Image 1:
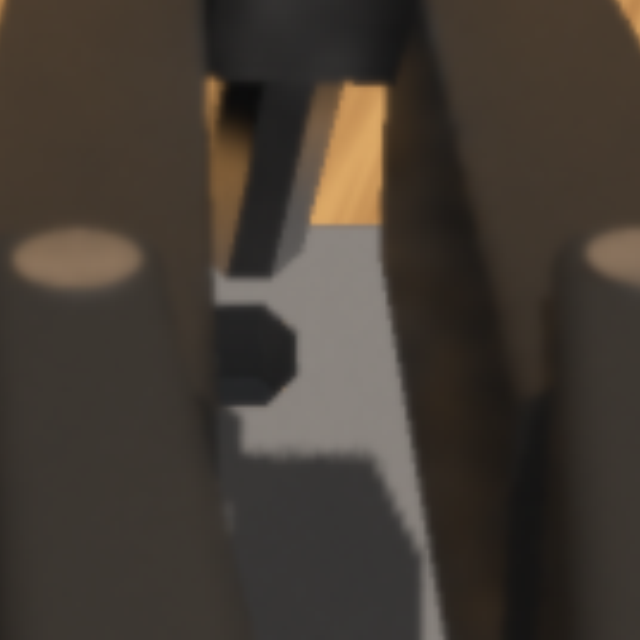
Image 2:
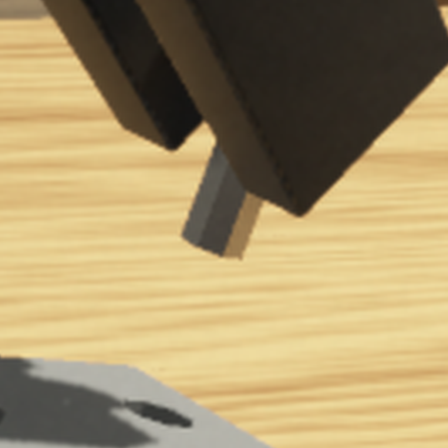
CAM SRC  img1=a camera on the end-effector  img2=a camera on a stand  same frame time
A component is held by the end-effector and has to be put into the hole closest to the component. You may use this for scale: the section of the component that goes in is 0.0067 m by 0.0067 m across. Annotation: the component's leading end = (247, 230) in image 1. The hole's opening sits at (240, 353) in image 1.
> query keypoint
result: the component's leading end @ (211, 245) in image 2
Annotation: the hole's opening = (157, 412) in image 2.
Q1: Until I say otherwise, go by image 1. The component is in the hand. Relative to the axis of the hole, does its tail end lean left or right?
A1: Right
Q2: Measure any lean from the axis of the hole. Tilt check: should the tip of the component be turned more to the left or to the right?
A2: right
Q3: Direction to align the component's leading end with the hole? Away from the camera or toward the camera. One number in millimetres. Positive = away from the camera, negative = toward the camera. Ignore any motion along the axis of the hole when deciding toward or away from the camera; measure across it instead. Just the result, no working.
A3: -0.1
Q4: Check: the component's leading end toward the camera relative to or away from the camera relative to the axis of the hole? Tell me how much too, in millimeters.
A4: 0.1 mm away
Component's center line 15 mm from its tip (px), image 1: (272, 111)
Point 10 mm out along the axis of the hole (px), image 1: (244, 290)
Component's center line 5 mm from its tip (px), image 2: (228, 200)
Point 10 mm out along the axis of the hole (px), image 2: (186, 322)
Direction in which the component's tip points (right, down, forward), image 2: [-0.34, 0.85, 0.40]
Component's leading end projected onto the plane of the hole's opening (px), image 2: (158, 412)
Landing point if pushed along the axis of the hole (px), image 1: (240, 352)
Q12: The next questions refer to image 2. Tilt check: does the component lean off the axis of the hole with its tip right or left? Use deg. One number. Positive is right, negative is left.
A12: -3
